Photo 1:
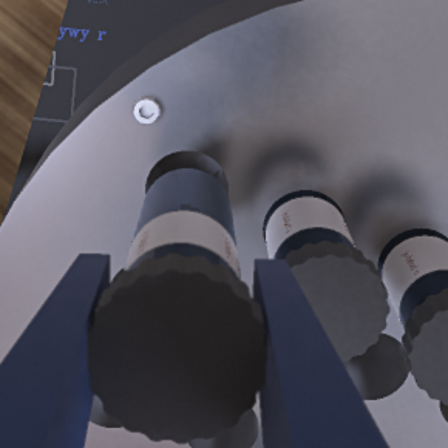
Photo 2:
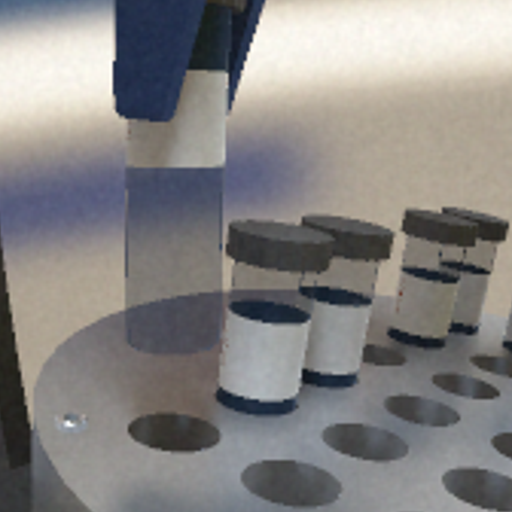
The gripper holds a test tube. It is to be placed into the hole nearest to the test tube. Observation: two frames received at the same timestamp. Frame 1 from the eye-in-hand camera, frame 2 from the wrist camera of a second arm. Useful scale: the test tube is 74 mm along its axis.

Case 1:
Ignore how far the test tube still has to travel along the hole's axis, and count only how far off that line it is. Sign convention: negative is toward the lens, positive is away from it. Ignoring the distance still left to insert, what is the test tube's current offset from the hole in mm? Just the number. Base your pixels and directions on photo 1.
-2

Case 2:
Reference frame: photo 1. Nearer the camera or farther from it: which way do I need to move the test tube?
Farther from it.

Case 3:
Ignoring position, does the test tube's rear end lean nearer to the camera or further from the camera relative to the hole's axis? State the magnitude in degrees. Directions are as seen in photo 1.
7 deg nearer

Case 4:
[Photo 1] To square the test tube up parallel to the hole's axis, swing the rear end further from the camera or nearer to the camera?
Further

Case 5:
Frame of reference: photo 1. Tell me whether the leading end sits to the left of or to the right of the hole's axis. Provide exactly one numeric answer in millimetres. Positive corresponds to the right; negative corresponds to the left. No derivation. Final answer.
0
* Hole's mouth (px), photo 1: (187, 190)
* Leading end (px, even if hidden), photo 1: (187, 210)
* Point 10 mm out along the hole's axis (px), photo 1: (186, 205)
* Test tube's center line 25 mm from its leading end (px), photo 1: (184, 244)
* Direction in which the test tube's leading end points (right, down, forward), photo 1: [0.00, -0.18, 0.98]
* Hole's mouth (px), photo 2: (174, 431)
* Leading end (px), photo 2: (173, 343)
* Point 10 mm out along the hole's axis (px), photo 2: (178, 388)
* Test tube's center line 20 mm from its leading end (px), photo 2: (173, 247)
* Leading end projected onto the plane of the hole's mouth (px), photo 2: (165, 428)
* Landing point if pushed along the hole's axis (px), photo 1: (188, 181)

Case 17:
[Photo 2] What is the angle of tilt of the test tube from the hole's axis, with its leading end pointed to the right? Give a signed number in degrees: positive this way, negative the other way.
6

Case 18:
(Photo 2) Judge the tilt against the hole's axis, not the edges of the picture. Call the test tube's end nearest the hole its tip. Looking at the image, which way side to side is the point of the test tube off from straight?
Right

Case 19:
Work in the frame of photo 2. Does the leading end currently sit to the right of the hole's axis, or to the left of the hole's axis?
Left

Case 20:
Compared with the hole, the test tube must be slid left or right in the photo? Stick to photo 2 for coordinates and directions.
Right
